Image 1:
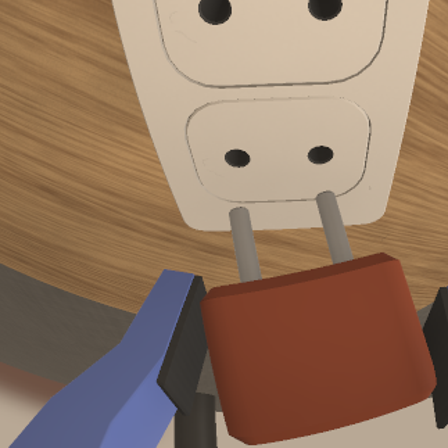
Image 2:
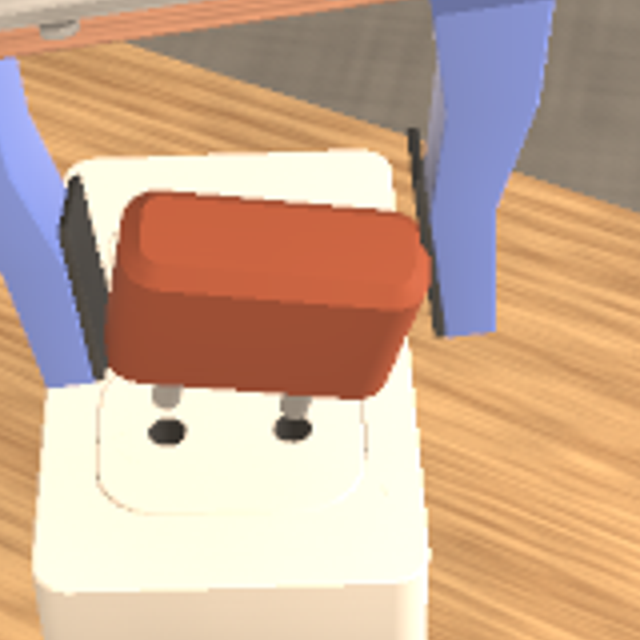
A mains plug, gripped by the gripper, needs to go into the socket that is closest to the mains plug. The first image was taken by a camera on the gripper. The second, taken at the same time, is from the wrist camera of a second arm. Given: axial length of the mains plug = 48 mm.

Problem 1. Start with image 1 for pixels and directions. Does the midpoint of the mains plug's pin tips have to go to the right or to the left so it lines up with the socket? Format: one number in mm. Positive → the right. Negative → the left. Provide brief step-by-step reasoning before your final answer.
Tip at (281, 202), socket at (278, 157)
Gap along the axis ≈ 10.1 mm
Pushed straight in, it lands at (281, 168)
Its miss has a component of 2.1 px to the right
Scale that way ≈ 4.33 px/mm
Offset = 2.1 / 4.33 = 0.5 mm
Final answer: -0.5
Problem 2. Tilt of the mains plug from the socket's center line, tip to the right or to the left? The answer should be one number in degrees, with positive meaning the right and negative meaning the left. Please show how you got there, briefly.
Tip at (281, 202)
30 mm back along its center line: (315, 340)
If it were straight, that would be at (287, 337)
The difference has a component of 29.7 px to the right
At about 5.57 px/mm, that's 29.7 / 5.57 = 5.3 mm
Its tail end leans asin(5.3 / 30) = 10° that way, so its tip points to the left
Final answer: -10
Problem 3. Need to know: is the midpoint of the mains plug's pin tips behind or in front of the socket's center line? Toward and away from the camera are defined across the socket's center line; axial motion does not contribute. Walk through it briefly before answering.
Image 1: tip at (281, 202), socket at (278, 157)
Image 2: tip at (229, 402), socket at (229, 430)
Let g be the gap along the axis, d the offset away from image 1's camera, and s the offset to the right in image 1
s ≈ 0.5 mm
In image 1 it looks 9.8 mm out along the axis: 0.71 g + 0.71 d = 9.8
In image 2 it looks 4.0 mm out along the axis: 0.67 g - 0.74 d - 0.06 s = 4.0
Solving: g = 10.1 mm, d = 3.7 mm
Final answer: behind
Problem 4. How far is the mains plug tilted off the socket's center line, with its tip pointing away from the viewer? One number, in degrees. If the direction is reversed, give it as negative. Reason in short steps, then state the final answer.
If it were straight, the mains plug would be seen about 52° from end-on
It's seen about 69° from end-on
Its tail end leans 69 - 52 = 17° away from the viewer, so its tip points toward the viewer
Final answer: -17
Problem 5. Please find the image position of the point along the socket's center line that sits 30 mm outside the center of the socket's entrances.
(281, 277)
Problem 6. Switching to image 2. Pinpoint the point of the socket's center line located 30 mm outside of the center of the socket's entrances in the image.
(221, 287)
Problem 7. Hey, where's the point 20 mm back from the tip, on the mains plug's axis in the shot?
(248, 340)
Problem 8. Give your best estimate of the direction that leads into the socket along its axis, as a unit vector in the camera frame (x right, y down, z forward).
[0.04, 0.73, 0.69]
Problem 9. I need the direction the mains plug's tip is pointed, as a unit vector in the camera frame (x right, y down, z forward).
[-0.14, 0.49, 0.86]
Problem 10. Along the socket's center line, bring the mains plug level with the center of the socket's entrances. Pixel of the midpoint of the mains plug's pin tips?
(232, 448)
